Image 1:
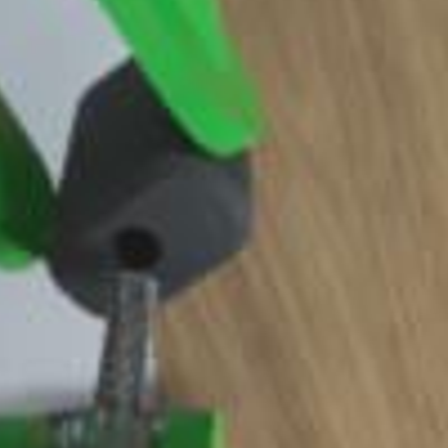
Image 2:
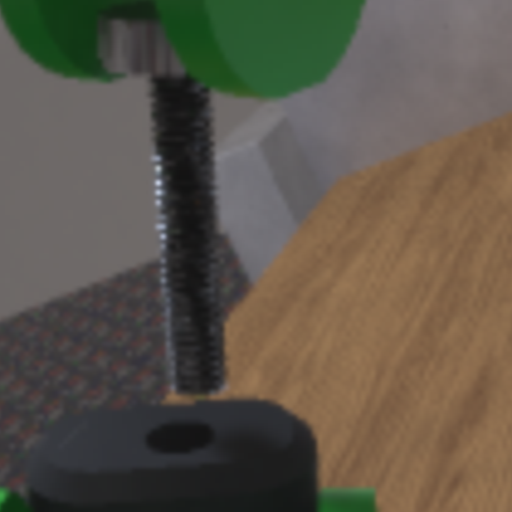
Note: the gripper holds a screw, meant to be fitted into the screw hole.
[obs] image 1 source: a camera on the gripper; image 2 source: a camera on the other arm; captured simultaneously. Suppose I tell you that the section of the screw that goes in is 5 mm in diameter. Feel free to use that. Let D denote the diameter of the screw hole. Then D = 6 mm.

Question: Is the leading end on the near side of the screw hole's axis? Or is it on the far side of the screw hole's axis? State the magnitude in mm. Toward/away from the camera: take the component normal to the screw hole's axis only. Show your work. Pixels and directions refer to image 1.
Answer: Image 1: leading end at (133, 289), screw hole at (135, 250)
Image 2: leading end at (198, 385), screw hole at (180, 437)
Let g be the gap along the axis, d the offset away from image 1's camera, and s the offset to the right in image 1
s ≈ 0.2 mm
In image 1 it looks 4.3 mm out along the axis: 0.55 g + 0.84 d = 4.3
In image 2 it looks 4.1 mm out along the axis: 0.89 g + 0.3 d + 0.33 s = 4.1
Solving: g = 3.6 mm, d = 2.8 mm
Answer: far side, 2.8 mm
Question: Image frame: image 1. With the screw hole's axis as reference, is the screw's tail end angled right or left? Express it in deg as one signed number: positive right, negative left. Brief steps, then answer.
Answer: Leading end at (133, 289)
20 mm back along its center line: (118, 408)
If it were straight, that would be at (123, 409)
The difference has a component of 5.5 px left
At about 10.49 px/mm, that's 5.5 / 10.49 = 0.5 mm
Its tail end leans asin(0.5 / 20) = 1° that way, so its leading end points right
Answer: -1
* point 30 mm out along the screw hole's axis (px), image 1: (119, 431)
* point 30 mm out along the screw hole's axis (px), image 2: (147, 76)
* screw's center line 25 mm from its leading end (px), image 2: (180, 89)
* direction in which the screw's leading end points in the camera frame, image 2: [0.01, 0.94, 0.34]
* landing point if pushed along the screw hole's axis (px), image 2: (202, 423)
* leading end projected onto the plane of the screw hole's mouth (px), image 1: (135, 271)
